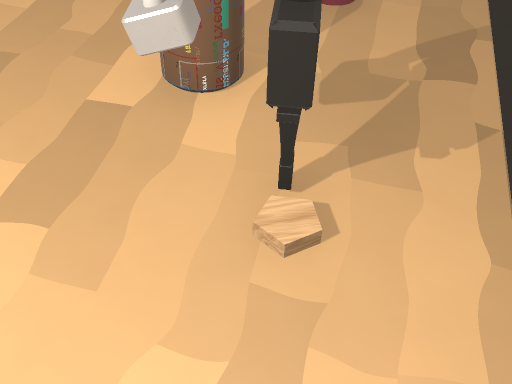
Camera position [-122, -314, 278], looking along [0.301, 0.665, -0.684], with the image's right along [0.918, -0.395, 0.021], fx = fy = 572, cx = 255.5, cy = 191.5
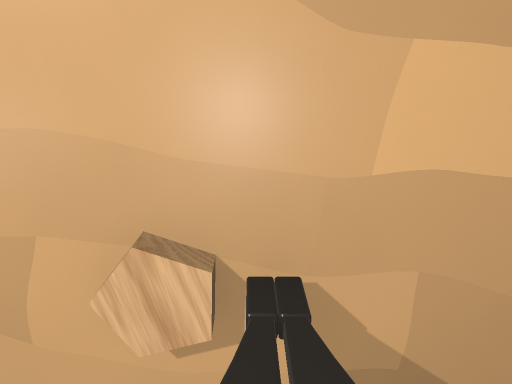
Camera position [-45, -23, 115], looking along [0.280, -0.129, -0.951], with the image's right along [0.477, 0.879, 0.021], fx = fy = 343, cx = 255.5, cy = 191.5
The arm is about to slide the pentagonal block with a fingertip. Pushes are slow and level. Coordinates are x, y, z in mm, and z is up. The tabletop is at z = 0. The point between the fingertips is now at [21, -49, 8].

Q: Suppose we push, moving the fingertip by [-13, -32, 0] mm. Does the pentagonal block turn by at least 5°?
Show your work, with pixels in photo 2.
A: The push goes from [273, 287] to [179, 296].
In photo 2, it goes mostly left.
The center of mass is at [161, 295].
The push's line passes through the center of mass.
Pushing left, through the center of mass, slides it with almost no turn.
Answer: No
